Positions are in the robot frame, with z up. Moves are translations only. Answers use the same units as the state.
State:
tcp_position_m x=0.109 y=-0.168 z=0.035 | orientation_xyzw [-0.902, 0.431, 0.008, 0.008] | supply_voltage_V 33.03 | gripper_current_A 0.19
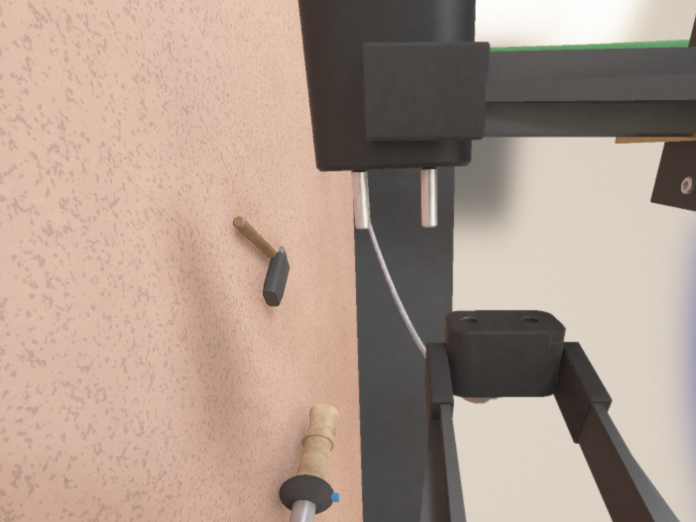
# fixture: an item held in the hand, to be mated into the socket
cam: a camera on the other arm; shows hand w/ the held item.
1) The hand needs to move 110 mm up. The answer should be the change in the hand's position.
x=0.000 y=0.000 z=0.110
